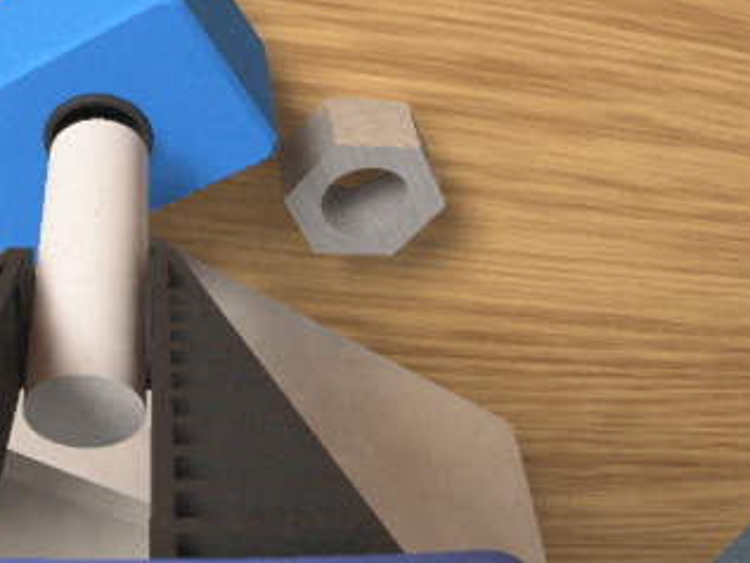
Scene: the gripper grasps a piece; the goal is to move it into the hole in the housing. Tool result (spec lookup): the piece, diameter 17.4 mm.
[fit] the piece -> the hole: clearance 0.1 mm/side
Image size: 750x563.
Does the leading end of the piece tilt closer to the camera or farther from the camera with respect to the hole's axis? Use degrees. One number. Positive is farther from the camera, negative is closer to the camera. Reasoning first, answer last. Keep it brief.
If it were straight, the piece would be seen about 40° from end-on
It's seen about 40° from end-on
Its back end leans 40 - 40 = 0°
Final answer: 0
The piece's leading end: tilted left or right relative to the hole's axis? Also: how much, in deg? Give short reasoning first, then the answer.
Leading end at [99, 158]
50 mm back along its center line: [85, 383]
If it were straight, that would be at [85, 383]
The difference has a component of 0.0 px right
At about 7.01 px/mm, that's 0.0 / 7.01 = 0.0 mm
Its back end leans asin(0.0 / 50) = 0° that way
Final answer: 0°
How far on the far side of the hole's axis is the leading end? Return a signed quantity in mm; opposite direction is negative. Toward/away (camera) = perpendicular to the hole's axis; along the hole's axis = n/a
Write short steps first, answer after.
Leading end at [99, 158], hole at [97, 142]
Gap along the axis ≈ 11.1 mm
Pushed straight in, it lands at [101, 120]
Its miss has a component of 22.3 px closer to the camera
Scale that way ≈ 4.23 px/mm
Offset = 22.3 / 4.23 = 5.3 mm
Final answer: -5.3
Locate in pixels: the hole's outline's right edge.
[144, 145]
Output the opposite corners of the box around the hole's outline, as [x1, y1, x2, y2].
[50, 104, 144, 177]
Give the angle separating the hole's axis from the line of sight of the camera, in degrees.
39
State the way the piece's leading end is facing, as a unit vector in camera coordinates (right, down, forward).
[-0.01, -0.70, 0.71]
